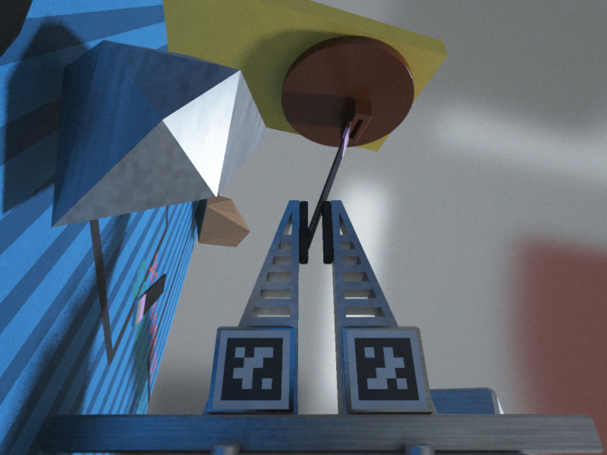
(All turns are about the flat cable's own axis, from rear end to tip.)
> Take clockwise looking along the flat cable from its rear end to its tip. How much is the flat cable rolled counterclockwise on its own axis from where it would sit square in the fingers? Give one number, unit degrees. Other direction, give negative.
-1
